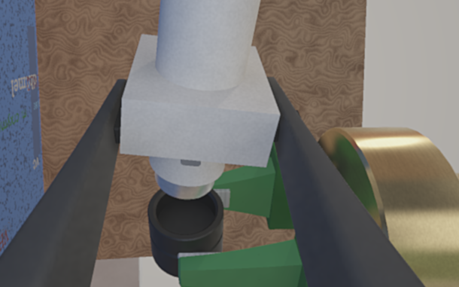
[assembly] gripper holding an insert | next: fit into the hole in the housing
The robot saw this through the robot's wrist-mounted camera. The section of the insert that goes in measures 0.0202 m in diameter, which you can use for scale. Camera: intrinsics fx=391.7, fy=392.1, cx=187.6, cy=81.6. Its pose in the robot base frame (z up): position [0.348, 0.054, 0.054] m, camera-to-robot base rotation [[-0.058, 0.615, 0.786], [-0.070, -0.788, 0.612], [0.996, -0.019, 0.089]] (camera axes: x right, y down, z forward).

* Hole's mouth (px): (185,207)
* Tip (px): (184,178)
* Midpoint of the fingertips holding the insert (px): (195,84)
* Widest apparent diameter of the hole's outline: 60 px
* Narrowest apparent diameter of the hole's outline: 47 px
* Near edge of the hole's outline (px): (186,232)
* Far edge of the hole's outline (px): (184,185)
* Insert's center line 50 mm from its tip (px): (204,40)
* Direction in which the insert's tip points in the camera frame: [-0.11, 0.87, 0.47]
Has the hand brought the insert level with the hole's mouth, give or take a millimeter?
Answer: No
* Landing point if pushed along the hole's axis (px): (186,223)
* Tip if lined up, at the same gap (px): (184,162)
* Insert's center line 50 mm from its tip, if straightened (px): (179,42)
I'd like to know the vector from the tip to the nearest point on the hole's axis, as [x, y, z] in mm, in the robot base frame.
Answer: [2.8, 7.0, 0.4]
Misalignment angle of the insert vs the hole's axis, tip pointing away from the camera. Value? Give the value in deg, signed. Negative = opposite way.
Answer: -2
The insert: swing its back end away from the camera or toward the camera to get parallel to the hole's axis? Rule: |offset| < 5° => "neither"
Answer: neither
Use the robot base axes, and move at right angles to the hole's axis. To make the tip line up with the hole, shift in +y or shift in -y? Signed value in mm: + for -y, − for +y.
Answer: -7.0
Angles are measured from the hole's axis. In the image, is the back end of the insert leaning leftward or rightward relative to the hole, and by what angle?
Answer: Rightward, 8°
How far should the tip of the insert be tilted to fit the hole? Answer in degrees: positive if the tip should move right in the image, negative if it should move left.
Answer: +8°
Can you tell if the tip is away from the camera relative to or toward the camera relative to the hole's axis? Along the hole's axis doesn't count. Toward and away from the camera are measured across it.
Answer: Toward
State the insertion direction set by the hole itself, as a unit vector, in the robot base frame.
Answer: [0.93, -0.37, 0.05]
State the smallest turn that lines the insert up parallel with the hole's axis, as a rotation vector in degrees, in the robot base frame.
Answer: [-3, -7, 1]
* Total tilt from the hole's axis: 8°
